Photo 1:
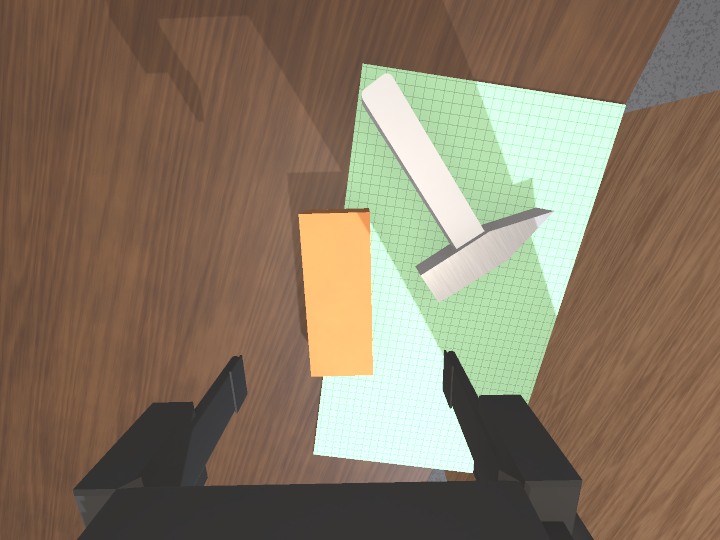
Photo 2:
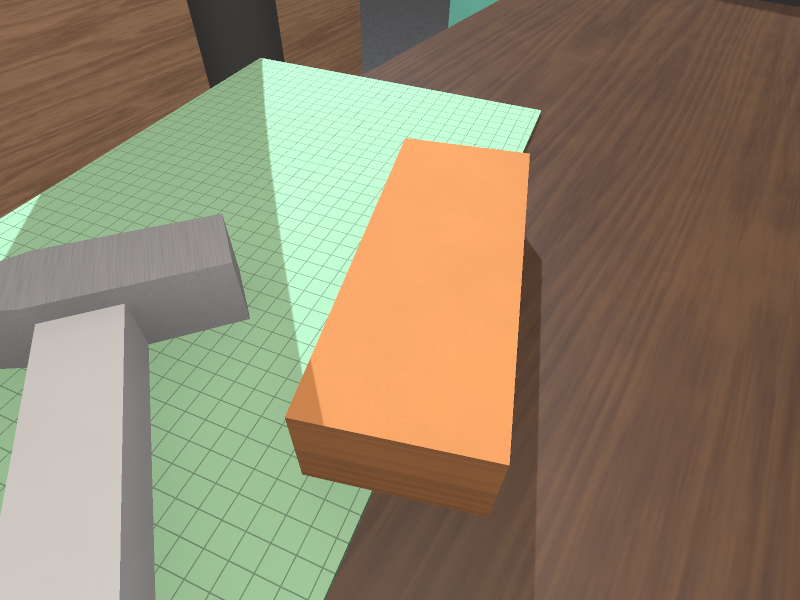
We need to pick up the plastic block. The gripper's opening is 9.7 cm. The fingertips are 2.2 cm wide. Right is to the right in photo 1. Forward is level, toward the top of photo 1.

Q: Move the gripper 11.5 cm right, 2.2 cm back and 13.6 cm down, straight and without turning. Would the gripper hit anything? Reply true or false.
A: false
